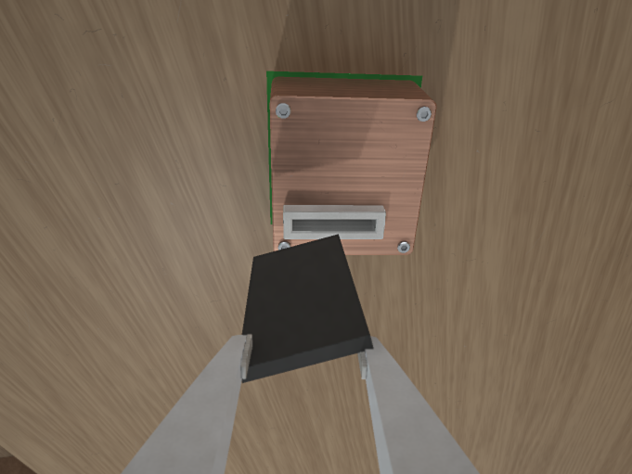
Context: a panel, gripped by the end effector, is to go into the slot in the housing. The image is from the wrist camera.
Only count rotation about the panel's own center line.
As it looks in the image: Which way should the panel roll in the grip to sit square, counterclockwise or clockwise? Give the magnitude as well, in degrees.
clockwise, 16 deg
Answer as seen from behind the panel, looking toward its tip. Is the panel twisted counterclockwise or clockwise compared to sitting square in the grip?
counterclockwise
